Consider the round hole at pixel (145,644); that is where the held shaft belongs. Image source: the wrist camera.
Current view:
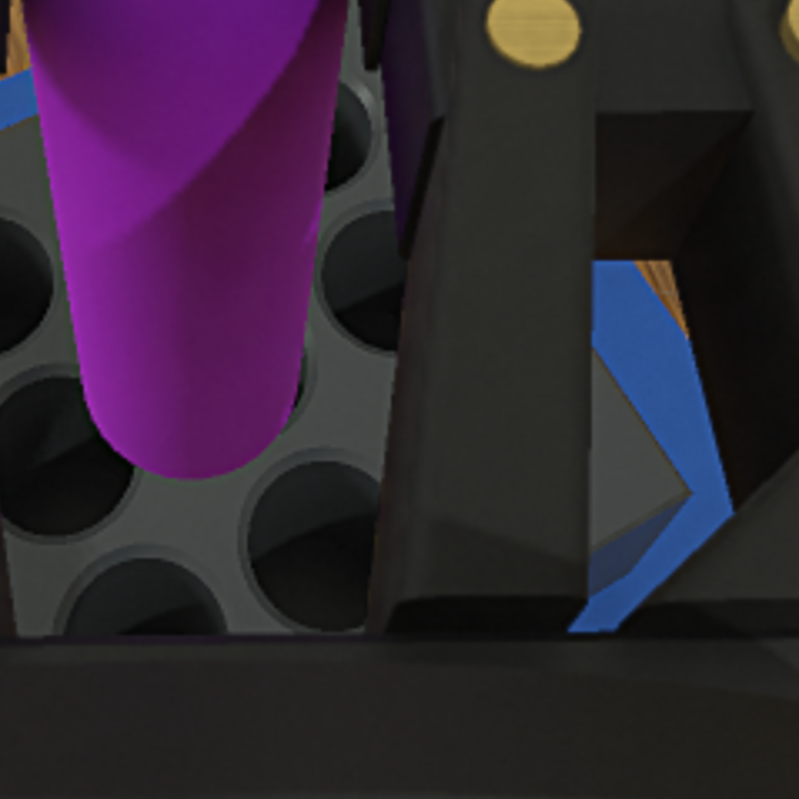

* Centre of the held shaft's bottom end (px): [190, 367]
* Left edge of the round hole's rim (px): [61, 644]
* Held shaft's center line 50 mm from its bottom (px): [187, 154]
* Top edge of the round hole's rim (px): [146, 554]
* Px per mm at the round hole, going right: 7.0
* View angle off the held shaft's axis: 19°
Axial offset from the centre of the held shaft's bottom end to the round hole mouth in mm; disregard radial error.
Unclear from nearly end-on: probably 68 to 96 mm. A look from the side would settle it.
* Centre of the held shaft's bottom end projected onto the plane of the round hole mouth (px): [192, 572]
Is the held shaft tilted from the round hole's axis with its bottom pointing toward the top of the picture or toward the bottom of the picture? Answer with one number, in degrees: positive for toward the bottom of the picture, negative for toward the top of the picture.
0
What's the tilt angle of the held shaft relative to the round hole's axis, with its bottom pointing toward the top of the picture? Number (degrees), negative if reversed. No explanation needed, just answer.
0
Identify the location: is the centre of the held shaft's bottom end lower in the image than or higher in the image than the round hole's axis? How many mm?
Higher, 10 mm
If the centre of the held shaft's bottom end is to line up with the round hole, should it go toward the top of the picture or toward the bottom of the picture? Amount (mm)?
Down, 10 mm
